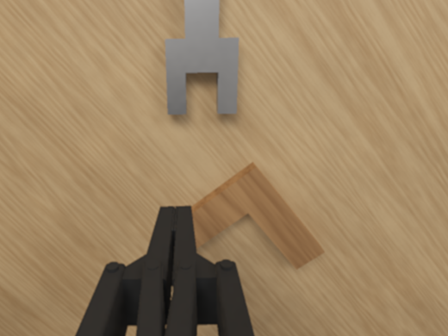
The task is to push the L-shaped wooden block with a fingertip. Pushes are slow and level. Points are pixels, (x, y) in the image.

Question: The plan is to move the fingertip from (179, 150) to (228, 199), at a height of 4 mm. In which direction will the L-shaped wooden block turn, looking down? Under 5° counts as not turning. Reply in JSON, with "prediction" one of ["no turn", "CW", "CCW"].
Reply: {"prediction": "no turn"}
